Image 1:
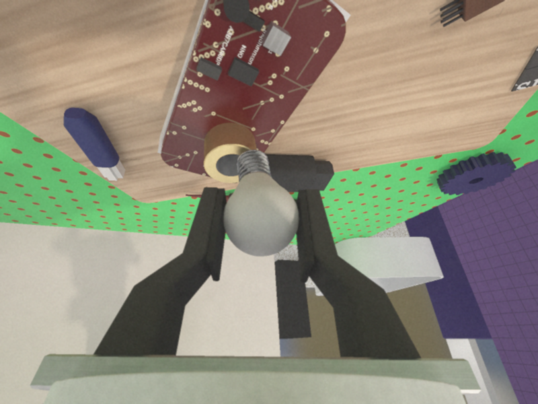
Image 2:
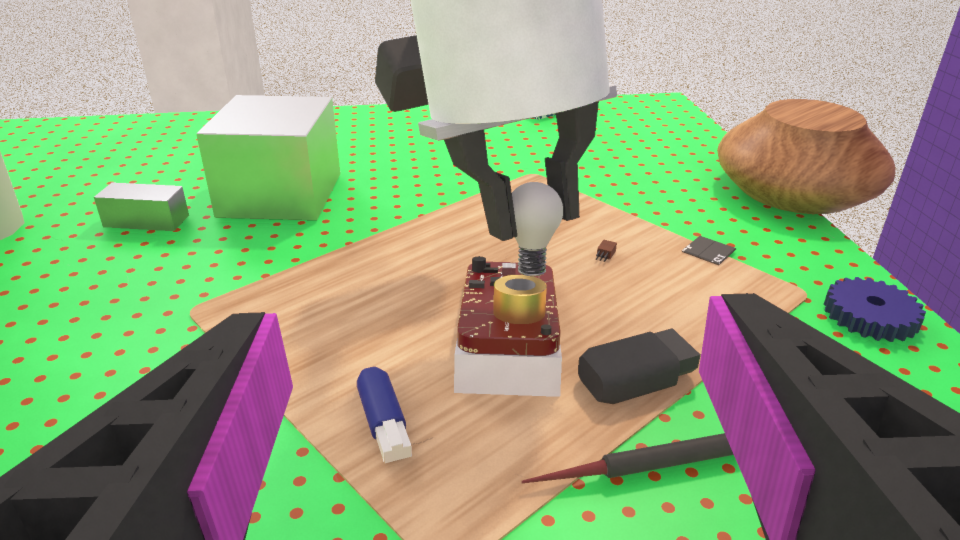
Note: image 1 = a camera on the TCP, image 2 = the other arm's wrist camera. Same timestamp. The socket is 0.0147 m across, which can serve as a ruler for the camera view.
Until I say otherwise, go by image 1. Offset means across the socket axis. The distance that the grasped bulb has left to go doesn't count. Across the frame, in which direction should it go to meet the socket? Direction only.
left
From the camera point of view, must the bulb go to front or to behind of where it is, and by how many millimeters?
To behind, 4.9 mm
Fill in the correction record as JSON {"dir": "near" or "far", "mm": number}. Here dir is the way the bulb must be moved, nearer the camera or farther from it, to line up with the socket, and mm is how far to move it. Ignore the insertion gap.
{"dir": "far", "mm": 4.9}
